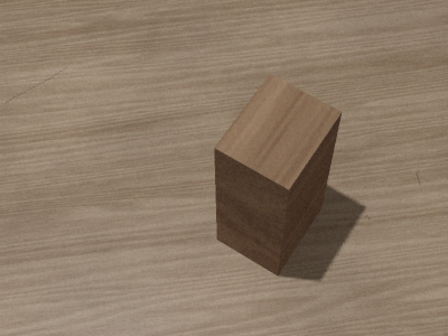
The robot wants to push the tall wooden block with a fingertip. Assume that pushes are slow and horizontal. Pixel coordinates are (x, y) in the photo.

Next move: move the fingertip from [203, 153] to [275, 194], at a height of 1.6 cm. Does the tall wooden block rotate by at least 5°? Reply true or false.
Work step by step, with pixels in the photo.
In the photo, it goes mostly right.
The center of mass is at [274, 181]. Projected to the push's height, it's at [271, 208].
The push's line passes above the center of mass.
Pushing right, above the center of mass, turns it clockwise.
Answer: true
